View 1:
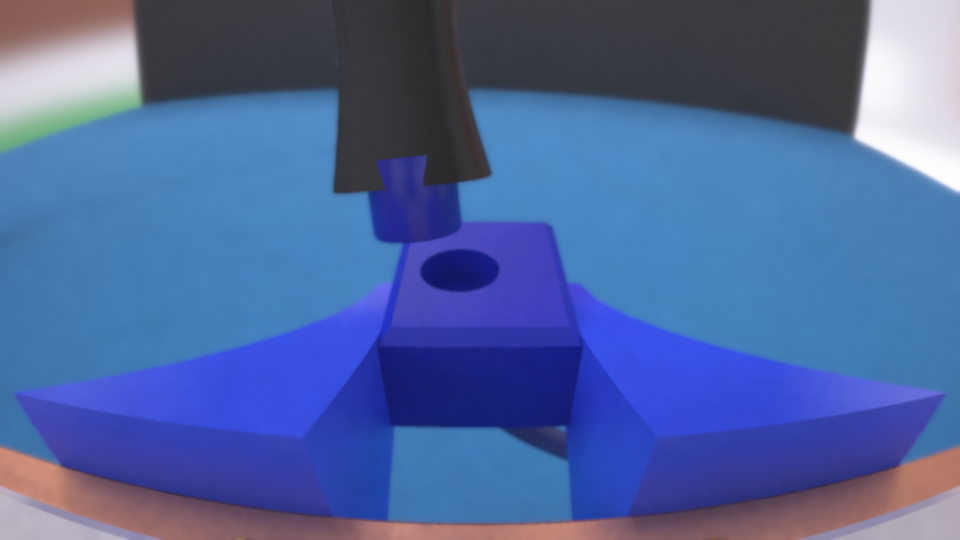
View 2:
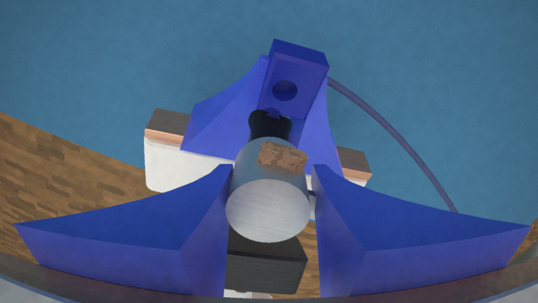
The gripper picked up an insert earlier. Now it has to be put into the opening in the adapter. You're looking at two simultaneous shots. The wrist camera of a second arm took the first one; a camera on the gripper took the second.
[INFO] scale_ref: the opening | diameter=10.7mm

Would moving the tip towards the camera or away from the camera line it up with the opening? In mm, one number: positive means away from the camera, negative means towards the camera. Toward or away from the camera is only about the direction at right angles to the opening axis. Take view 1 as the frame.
7.8
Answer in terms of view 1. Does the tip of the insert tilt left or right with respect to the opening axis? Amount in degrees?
Right, 4°
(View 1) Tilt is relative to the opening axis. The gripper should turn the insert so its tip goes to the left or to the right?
So the tip goes to the left.
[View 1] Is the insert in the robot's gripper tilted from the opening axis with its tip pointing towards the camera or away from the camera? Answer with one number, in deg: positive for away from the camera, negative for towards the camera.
-15
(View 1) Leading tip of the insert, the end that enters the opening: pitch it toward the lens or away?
Away
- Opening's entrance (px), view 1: (459,269)
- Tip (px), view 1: (418,231)
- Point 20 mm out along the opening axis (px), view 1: (456,123)
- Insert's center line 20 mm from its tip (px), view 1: (397,49)
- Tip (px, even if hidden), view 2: (270,118)
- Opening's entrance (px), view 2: (284,90)
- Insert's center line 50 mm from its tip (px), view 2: (268,194)
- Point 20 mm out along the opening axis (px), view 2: (287,120)
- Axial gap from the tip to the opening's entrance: 10.1 mm
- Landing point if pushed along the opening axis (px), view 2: (270,103)
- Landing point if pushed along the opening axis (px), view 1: (423,305)
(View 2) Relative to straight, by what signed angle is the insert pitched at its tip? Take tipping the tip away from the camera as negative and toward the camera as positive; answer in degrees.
-15°
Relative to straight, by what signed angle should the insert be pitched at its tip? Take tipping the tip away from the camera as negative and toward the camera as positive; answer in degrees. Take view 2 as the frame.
+15°
